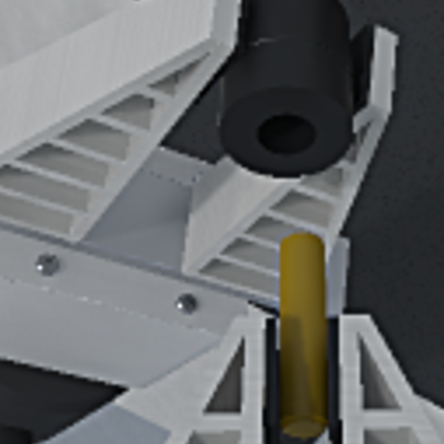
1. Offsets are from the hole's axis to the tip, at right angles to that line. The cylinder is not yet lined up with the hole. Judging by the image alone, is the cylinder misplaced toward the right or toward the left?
Toward the right
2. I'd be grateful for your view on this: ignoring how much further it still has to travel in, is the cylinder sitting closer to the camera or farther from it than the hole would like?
farther
